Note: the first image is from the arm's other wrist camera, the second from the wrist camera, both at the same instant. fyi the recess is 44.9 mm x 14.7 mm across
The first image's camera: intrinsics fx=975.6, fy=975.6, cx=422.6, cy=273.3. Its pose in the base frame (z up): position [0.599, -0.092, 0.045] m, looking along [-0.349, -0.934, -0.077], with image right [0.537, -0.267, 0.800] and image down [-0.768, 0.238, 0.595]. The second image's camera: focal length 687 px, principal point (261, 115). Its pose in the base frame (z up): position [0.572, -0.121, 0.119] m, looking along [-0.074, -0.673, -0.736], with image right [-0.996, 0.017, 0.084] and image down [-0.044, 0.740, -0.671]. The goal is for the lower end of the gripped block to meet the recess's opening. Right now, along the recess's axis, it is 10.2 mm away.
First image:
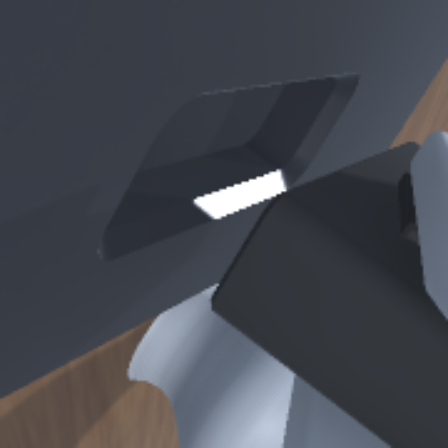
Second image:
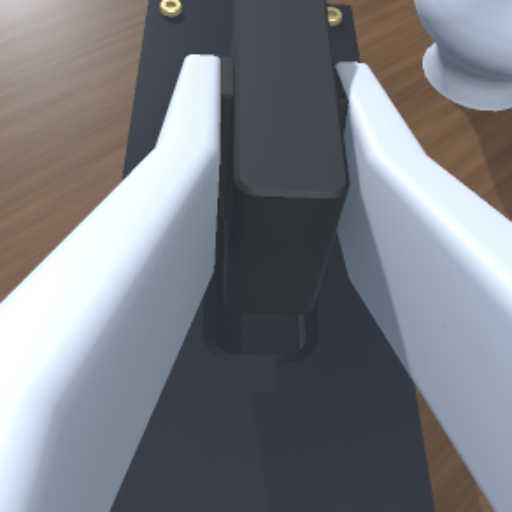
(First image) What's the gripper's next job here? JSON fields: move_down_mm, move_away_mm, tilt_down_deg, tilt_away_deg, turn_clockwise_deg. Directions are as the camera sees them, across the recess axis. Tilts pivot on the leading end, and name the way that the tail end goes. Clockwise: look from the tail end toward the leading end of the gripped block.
{"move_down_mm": -0.2, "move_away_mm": -0.3, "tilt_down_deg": 0, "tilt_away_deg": 0, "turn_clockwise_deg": 0}

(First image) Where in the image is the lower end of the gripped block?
(325, 209)

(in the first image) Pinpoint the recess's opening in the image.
(251, 152)

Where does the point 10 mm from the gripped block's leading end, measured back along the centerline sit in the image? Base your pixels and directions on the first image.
(399, 265)

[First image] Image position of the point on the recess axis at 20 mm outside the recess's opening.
(399, 262)

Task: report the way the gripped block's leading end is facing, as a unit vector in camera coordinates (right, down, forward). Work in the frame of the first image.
[-0.80, -0.60, 0.08]

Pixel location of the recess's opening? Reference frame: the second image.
(259, 228)

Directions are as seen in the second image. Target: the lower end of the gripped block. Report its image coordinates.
(265, 193)

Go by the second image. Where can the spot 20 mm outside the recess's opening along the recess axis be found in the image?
(269, 158)

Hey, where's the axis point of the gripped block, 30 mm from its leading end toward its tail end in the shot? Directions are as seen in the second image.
(285, 64)

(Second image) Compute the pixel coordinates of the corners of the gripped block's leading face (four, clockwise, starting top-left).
(230, 99), (296, 103), (311, 313), (226, 311)

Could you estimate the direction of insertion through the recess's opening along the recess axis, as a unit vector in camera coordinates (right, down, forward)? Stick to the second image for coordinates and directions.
[-0.08, 0.67, 0.74]

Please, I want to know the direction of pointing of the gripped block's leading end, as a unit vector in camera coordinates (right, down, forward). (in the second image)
[-0.08, 0.67, 0.74]

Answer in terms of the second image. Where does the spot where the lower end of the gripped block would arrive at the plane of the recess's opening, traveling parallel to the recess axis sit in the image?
(260, 227)

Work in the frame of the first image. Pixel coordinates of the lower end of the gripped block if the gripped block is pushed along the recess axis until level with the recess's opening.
(251, 154)
